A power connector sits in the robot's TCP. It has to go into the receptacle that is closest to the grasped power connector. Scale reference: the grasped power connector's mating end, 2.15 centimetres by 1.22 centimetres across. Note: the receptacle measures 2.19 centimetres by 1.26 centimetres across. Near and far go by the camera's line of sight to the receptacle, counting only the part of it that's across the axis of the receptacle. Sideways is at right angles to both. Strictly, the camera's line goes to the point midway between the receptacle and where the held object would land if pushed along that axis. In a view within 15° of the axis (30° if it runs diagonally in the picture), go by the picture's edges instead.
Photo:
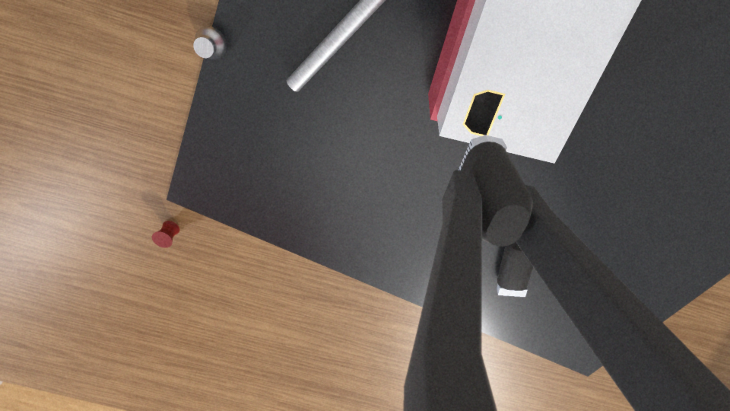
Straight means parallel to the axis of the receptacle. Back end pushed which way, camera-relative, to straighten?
Toward the camera.

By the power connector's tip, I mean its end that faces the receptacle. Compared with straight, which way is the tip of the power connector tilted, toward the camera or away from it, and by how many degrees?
Toward the camera, 2°

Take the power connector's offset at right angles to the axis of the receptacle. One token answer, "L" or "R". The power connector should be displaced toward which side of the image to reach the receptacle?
R

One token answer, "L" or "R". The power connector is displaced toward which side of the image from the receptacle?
L

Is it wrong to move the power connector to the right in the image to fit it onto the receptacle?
No

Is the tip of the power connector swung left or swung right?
It's swung left.

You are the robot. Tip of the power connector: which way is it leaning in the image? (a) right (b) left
b
